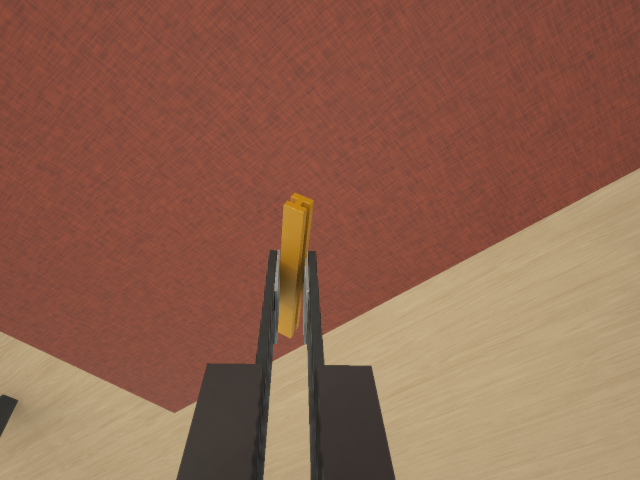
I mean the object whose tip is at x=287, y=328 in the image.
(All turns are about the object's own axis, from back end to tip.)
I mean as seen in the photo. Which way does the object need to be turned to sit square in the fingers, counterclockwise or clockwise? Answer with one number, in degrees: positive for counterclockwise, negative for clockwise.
+28.0
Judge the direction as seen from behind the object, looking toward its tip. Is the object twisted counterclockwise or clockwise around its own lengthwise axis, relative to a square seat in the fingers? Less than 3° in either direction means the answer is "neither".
Clockwise
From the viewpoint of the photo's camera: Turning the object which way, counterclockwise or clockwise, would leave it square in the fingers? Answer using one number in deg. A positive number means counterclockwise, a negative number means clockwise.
+28.0
